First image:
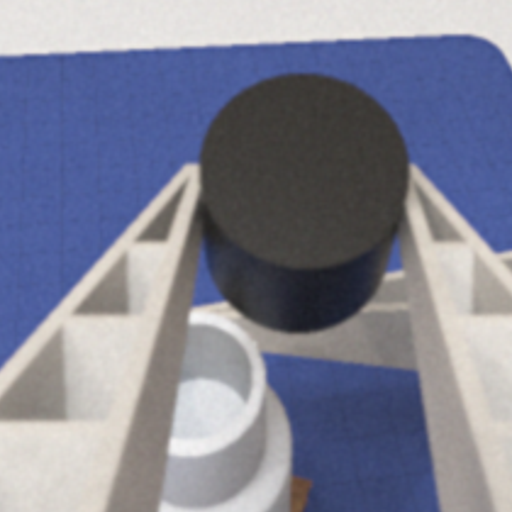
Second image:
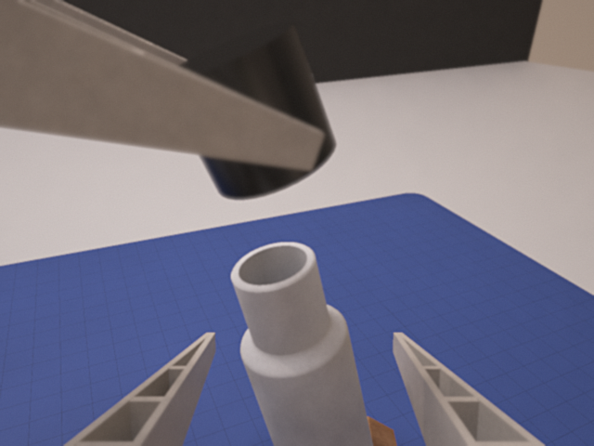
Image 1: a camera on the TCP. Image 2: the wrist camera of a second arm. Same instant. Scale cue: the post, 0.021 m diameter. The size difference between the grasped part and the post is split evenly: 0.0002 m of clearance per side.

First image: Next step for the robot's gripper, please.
Tilt the grasped part's tail end 9° farther from the camera, pivoting on its leading end. Move the grasped part 14.7 mm left and 4.0 mm closer to the camera. Then push it straight on.
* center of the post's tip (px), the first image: (192, 379)
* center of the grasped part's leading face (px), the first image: (297, 240)
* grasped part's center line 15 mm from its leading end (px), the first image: (302, 190)
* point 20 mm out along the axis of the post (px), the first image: (185, 309)
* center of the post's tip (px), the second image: (272, 264)
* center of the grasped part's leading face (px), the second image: (276, 164)
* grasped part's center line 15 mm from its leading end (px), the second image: (243, 89)
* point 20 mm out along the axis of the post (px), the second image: (251, 189)
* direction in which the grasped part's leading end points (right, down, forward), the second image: [0.35, 0.79, 0.50]
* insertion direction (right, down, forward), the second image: [0.21, 0.86, 0.46]
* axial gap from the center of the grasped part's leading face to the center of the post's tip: 28.9 mm
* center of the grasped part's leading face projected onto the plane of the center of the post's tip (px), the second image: (307, 288)
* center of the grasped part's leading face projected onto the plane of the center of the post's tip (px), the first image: (293, 346)
